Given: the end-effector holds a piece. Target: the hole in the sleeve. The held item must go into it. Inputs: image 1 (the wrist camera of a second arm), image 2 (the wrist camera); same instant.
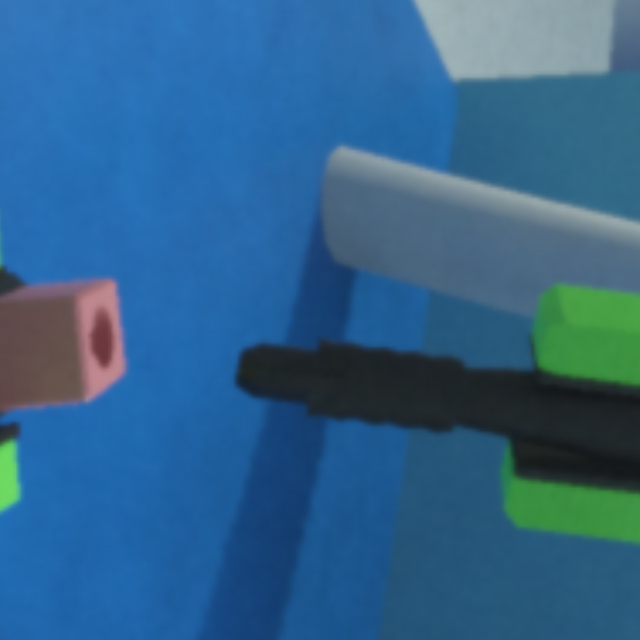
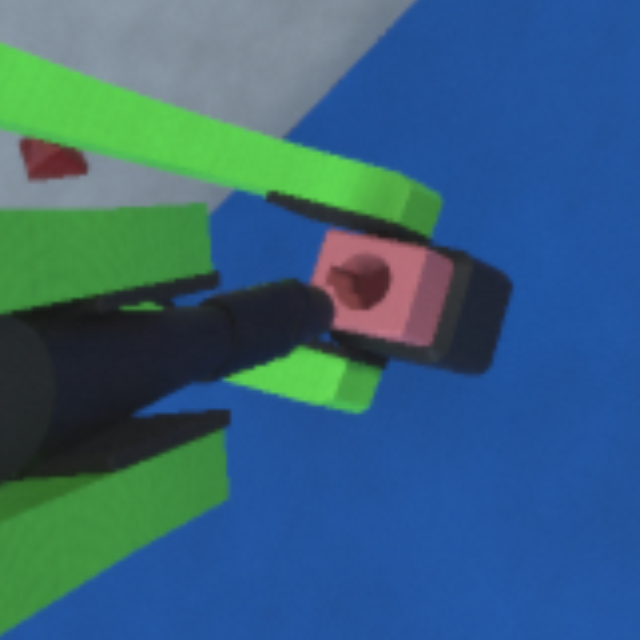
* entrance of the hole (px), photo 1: (103, 337)
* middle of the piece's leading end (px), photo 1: (237, 367)
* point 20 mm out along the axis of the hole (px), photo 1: (322, 316)
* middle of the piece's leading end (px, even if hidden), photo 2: (315, 309)
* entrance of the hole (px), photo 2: (362, 281)
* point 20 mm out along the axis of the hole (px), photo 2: (267, 243)
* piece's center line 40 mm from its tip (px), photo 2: (69, 378)
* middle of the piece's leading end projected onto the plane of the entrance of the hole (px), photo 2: (366, 327)
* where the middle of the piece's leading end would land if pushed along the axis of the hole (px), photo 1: (114, 379)
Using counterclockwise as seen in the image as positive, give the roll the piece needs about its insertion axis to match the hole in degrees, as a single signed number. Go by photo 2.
6
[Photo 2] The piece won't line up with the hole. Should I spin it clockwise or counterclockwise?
Spin it 6° counterclockwise.
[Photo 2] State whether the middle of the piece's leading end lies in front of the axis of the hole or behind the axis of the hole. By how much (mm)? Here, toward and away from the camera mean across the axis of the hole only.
in front, 2.5 mm
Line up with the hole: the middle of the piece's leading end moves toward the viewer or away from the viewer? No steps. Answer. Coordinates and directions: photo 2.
away
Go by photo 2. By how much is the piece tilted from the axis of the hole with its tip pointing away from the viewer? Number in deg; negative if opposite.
8
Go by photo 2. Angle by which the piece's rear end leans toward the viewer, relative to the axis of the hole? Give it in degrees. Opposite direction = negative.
8
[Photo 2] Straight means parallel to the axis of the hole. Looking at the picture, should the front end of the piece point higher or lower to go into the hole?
lower
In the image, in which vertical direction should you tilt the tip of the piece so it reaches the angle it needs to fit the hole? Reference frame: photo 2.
Down
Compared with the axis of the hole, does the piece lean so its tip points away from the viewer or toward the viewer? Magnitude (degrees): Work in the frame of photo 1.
toward, 9 degrees
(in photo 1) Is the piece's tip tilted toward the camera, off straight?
Yes.
